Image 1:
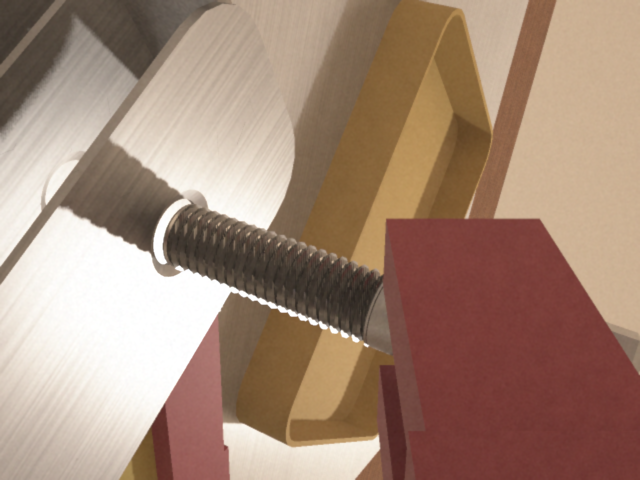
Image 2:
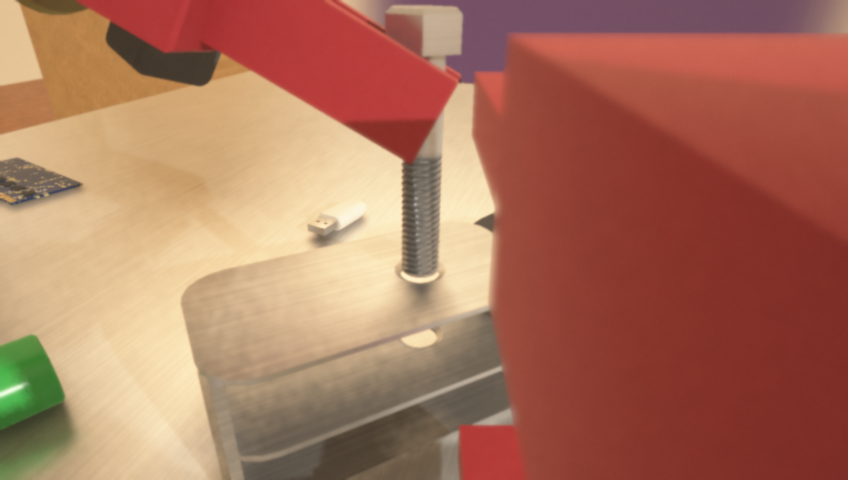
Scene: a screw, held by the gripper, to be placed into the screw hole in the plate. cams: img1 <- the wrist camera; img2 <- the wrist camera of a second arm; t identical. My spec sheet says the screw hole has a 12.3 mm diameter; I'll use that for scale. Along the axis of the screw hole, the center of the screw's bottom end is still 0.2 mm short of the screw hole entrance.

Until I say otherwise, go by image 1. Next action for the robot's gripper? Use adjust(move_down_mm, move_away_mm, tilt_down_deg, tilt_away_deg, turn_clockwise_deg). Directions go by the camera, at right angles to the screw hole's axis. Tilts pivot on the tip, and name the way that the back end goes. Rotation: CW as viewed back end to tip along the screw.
adjust(-0.1, -0.1, 0, 0, 0)
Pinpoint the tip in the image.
(182,234)
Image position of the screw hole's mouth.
(181,233)
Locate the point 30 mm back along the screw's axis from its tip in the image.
(332,292)
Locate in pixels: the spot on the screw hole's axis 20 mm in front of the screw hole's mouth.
(278,271)
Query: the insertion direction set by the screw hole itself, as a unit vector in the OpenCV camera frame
[-0.87, -0.31, 0.37]
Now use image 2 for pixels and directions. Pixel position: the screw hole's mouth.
(420,269)
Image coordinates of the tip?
(420,269)
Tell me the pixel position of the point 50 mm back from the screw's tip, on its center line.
(422,109)
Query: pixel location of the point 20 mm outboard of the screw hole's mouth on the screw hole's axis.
(420,211)
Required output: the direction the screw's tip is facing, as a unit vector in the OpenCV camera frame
[-0.02, 0.89, 0.46]
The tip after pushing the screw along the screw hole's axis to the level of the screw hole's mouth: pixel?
(420,269)
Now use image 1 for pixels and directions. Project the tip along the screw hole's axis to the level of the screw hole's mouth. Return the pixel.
(181,234)
